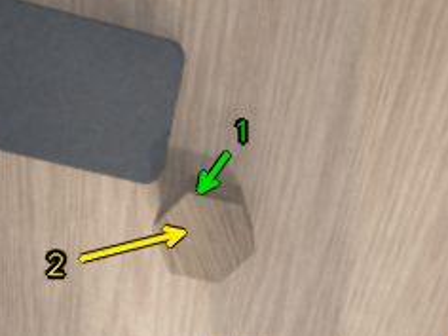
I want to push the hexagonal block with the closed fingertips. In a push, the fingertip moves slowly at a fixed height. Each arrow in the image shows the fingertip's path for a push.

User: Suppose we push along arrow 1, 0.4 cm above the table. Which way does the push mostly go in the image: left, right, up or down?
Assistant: down

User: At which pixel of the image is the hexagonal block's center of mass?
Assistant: (205, 228)

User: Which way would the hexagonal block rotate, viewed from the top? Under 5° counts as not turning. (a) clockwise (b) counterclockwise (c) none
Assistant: b
